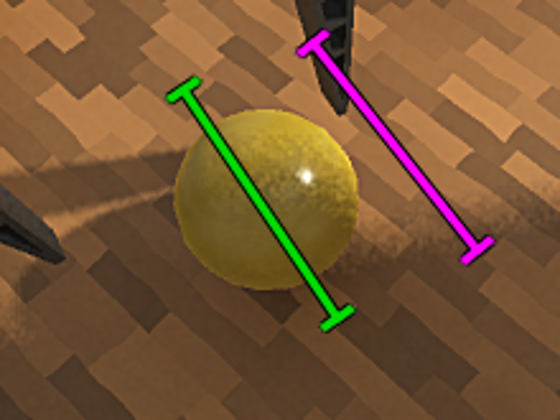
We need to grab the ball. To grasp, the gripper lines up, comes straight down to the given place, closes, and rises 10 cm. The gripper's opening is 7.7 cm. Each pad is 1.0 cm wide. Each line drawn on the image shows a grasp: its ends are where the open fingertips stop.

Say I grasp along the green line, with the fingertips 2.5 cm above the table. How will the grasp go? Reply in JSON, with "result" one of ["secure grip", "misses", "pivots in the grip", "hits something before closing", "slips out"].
{"result": "secure grip"}
